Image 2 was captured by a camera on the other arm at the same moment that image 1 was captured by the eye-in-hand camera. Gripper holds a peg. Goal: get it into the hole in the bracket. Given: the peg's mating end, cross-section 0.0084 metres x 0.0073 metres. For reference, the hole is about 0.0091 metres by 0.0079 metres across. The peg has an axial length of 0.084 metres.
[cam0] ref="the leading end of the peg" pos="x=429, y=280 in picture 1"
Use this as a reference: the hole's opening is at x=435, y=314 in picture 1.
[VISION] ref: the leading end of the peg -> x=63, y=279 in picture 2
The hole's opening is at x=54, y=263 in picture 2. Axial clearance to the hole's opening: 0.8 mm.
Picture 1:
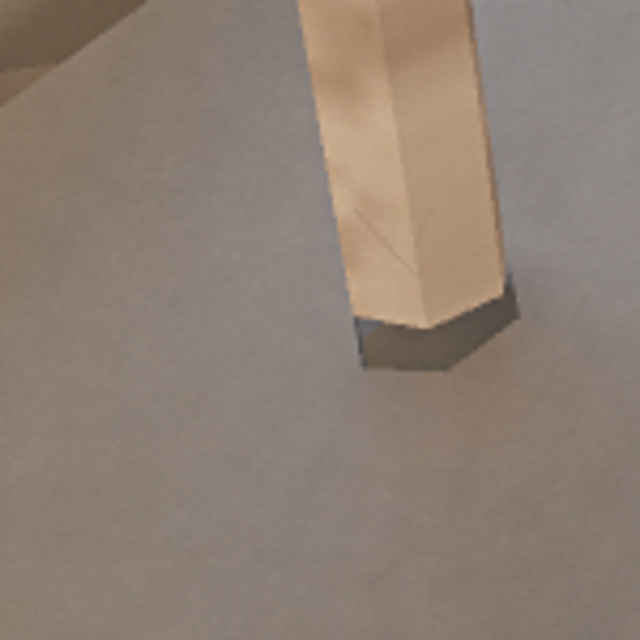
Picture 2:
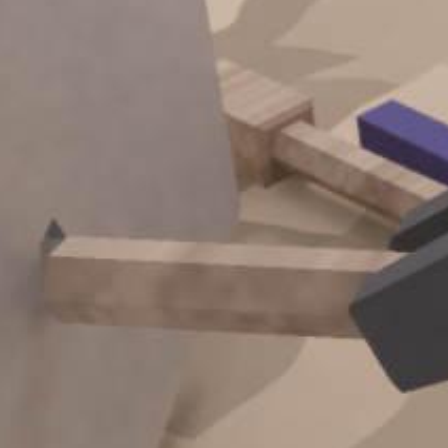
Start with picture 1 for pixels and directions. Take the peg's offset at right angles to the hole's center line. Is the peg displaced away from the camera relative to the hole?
Yes
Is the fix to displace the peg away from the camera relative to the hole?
No
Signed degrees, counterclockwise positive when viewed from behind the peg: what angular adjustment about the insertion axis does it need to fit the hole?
+6.5
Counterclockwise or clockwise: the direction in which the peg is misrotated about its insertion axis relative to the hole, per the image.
clockwise
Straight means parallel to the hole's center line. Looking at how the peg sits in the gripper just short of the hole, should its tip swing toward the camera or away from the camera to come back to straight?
Its tip should swing 4.5° away from the camera.
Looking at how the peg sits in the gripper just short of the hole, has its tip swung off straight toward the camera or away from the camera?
Its tip has swung 4.5° toward the camera.
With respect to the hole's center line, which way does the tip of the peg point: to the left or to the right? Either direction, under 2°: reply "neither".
Left
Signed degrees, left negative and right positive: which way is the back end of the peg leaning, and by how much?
+8.2°
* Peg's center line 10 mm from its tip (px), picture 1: x=399, y=88
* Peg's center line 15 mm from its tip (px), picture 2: x=210, y=286
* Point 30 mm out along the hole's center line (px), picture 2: x=361, y=248
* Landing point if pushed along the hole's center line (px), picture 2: x=54, y=279
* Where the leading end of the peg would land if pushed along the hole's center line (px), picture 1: x=433, y=294
